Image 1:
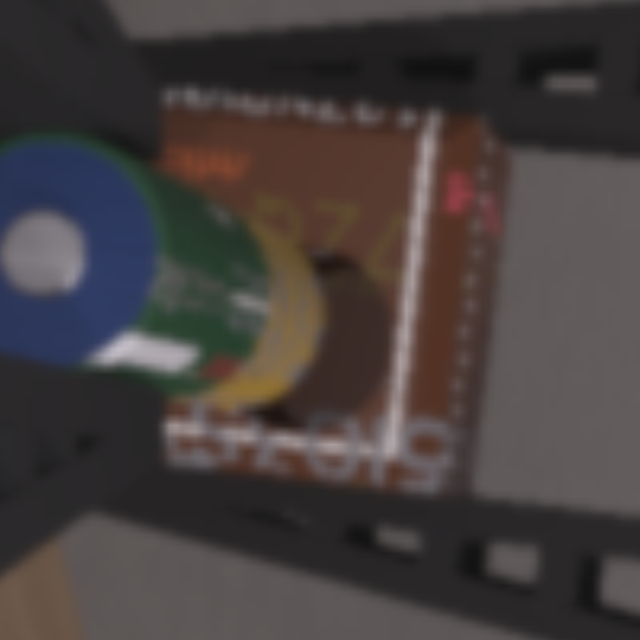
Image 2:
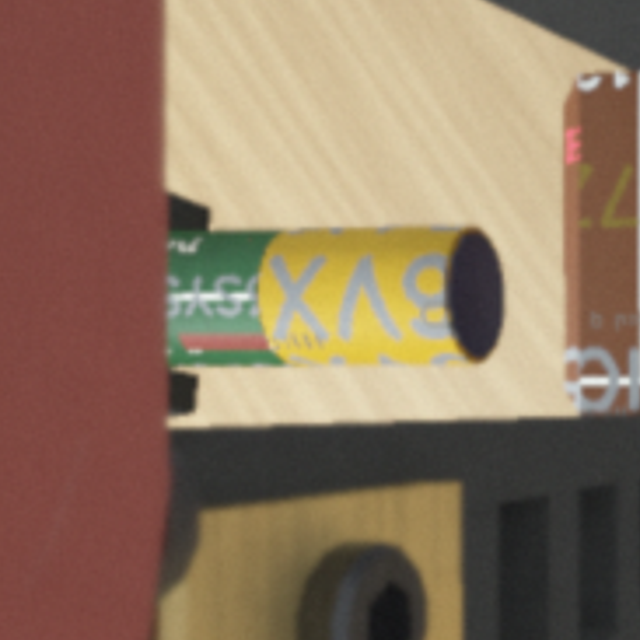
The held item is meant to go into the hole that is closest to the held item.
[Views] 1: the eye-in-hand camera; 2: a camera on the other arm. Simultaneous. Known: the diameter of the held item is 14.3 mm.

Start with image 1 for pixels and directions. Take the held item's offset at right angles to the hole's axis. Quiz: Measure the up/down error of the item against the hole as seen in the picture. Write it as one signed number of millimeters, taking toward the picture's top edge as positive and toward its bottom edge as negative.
+1.0 mm
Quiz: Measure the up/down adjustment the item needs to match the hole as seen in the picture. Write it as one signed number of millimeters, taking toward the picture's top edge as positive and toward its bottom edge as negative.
-1.0 mm
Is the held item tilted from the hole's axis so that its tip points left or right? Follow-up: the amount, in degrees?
0.0°
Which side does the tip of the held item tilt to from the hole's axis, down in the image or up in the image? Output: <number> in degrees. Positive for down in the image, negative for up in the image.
0.0
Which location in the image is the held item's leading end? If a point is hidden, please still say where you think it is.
(232, 314)
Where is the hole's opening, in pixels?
(300, 338)
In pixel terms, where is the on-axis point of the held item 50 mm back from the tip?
(47, 254)
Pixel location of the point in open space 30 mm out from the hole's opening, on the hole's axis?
(221, 313)
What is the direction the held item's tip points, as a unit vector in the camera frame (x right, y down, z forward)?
[0.20, -0.01, 0.98]
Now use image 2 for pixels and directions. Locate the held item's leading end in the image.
(479, 295)
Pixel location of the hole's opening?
(601, 298)
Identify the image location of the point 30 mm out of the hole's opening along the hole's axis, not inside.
(316, 302)
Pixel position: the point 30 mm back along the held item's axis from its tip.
(206, 298)
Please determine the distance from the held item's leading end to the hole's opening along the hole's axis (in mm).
13.9 mm
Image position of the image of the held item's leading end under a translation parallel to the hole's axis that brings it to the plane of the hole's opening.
(610, 293)
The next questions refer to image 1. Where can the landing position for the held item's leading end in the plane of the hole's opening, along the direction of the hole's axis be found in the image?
(268, 326)
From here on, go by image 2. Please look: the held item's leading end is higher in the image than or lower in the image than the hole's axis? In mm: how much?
Higher, 0.5 mm
